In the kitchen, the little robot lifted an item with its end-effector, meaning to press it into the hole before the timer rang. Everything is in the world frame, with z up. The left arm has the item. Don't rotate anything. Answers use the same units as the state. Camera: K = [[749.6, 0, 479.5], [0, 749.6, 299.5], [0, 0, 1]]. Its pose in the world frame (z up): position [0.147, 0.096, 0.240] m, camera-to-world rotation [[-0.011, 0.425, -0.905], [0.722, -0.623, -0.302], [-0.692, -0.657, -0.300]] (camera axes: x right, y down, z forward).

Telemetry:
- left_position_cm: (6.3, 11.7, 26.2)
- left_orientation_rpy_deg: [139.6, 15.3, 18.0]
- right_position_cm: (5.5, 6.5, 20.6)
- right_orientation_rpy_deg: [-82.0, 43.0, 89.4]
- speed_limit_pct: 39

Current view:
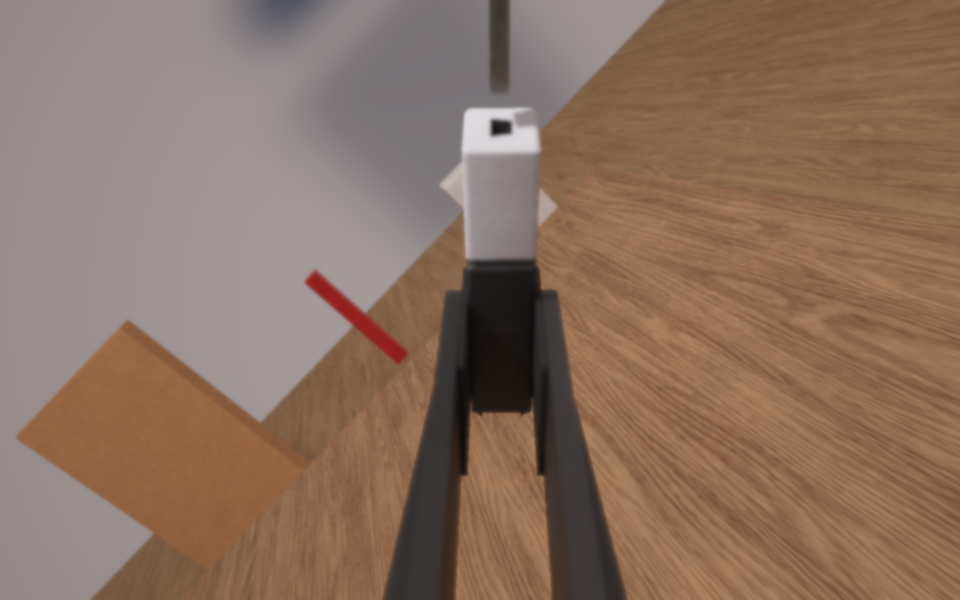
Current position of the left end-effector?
(6.3, 11.7, 26.2)
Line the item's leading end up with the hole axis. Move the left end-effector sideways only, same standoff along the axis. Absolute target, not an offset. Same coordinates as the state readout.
(6.4, 11.7, 26.2)
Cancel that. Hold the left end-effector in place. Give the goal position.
(6.3, 11.7, 26.2)
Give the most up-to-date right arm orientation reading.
[-82.0, 43.0, 89.4]
